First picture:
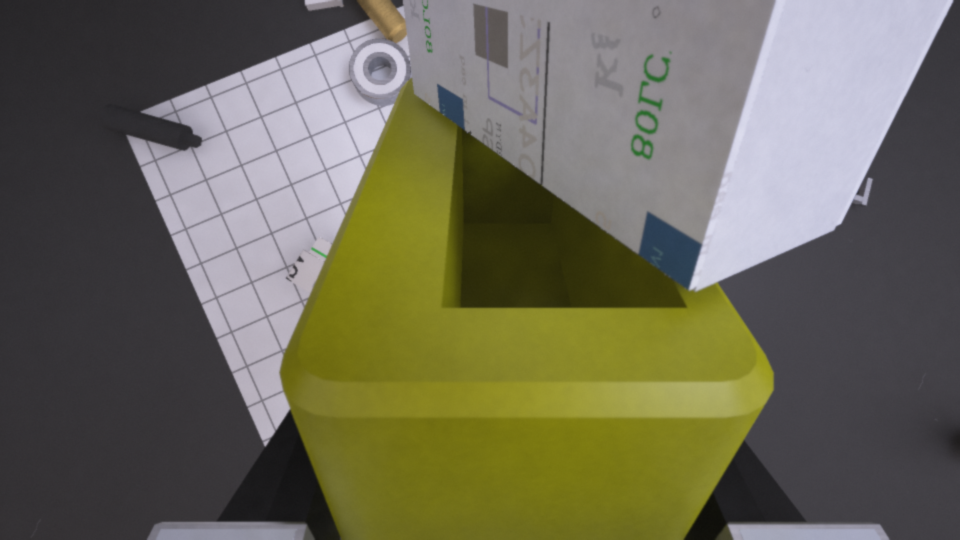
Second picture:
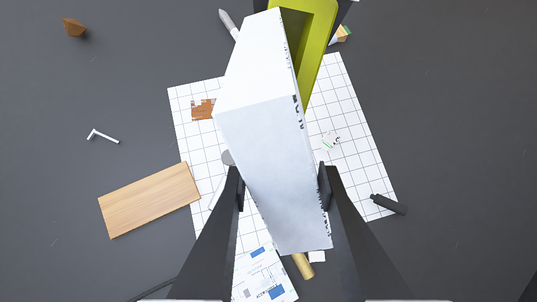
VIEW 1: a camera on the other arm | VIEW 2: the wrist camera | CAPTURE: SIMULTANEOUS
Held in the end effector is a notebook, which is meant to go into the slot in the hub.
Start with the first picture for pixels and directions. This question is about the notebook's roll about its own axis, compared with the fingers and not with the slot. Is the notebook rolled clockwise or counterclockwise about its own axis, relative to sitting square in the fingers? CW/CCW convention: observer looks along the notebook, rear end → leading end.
Counterclockwise

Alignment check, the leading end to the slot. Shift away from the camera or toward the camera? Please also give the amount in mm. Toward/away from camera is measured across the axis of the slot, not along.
Toward, 1.4 mm

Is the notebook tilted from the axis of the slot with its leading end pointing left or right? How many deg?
Right, 3°

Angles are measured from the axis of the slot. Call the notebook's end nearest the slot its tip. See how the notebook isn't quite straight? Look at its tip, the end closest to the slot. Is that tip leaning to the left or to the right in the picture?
Right

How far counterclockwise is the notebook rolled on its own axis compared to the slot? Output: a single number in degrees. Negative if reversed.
+27

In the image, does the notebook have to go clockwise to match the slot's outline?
Yes.

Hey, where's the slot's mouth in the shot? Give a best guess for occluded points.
(529,152)

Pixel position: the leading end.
(561,141)

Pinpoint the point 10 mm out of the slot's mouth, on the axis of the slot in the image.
(533,91)

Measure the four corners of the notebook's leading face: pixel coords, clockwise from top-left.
(417,96), (507,78), (834,227), (689,291)

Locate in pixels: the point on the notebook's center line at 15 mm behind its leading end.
(568,44)

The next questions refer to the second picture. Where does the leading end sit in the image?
(276,65)

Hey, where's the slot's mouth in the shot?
(283,65)

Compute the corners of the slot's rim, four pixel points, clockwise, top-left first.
(277,5), (314,13), (287,112), (258,107)

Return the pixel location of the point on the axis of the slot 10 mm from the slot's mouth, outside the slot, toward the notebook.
(283,70)

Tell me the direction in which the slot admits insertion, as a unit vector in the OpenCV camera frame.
[0.05, -0.60, 0.80]

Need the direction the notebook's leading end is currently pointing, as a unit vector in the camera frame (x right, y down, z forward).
[0.01, -0.60, 0.80]

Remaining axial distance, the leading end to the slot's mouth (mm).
1.6 mm

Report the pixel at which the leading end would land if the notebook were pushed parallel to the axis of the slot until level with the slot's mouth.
(276,65)

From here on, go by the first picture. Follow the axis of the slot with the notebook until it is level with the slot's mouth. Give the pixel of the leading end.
(560,150)

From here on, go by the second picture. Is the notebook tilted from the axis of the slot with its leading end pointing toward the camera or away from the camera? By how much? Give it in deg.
Toward, 1°

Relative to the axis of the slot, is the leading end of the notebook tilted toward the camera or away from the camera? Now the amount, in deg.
Toward, 1°
